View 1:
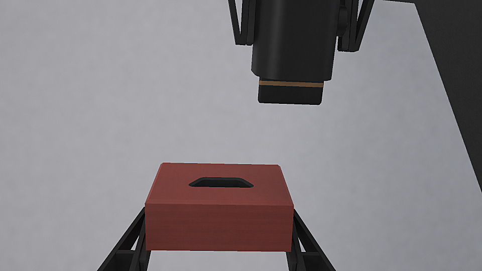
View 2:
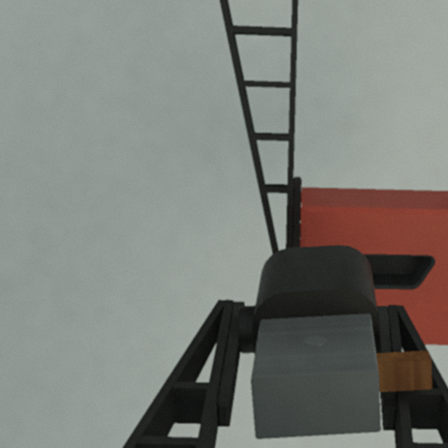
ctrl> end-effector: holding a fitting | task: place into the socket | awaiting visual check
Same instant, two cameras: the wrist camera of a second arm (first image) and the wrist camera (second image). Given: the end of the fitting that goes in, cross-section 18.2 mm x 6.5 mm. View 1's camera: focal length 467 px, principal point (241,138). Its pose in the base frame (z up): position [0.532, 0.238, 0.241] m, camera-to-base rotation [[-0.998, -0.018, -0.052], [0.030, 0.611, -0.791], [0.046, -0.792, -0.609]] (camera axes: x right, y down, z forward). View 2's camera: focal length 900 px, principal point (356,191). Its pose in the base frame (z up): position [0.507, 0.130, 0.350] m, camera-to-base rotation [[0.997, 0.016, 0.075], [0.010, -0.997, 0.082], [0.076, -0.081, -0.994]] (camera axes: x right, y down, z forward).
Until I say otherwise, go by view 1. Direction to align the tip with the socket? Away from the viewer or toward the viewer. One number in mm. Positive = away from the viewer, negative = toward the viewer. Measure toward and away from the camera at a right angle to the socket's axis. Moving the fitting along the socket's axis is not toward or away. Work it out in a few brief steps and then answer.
View 1: tip at (287,101), socket at (221,182)
View 2: tip at (317,278), socket at (391,271)
Let g be the gap along the axis, d the offset away from view 1's camera, and s the offset to the right in view 1
s ≈ 19.0 mm
In view 1 it looks 23.2 mm out along the axis: 0.93 g + 0.36 d - 0.02 s = 23.2
In view 2 it looks -2.5 mm out along the axis: 0.39 g + 0.86 d - 0.33 s = -2.5
Solving: g = 28.7 mm, d = -8.6 mm
So: 8.6
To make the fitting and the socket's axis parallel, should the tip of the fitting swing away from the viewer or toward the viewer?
toward
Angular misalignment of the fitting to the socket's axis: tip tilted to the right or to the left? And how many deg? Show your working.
Tip at (287,101)
20 mm back along its center line: (294,29)
If it were straight, that would be at (291,29)
The difference has a component of 2.4 px to the right
At about 3.68 px/mm, that's 2.4 / 3.68 = 0.7 mm
Its tail end leans asin(0.7 / 20) = 2° that way, so its tip points to the left
So: left, 2 deg
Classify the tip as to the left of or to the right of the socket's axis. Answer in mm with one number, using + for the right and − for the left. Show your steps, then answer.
Tip at (287,101), socket at (221,182)
Gap along the axis ≈ 28.7 mm
Pushed straight in, it lands at (282,195)
Its miss has a component of 61.1 px to the right
Scale that way ≈ 3.22 px/mm
Offset = 61.1 / 3.22 = 19.0 mm
So: 19.0
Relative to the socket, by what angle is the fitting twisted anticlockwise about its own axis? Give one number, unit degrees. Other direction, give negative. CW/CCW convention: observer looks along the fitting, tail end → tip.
5
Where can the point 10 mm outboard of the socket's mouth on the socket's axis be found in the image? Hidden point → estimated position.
(221,152)
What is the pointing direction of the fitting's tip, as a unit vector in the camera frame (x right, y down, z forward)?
[-0.06, 0.95, 0.30]
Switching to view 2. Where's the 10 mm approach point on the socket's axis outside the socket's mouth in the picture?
(395,289)
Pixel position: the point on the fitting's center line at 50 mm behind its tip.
(316,401)
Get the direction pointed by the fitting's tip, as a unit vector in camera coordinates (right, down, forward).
[-0.04, -0.26, 0.96]
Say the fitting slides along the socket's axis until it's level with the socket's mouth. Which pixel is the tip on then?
(314,230)
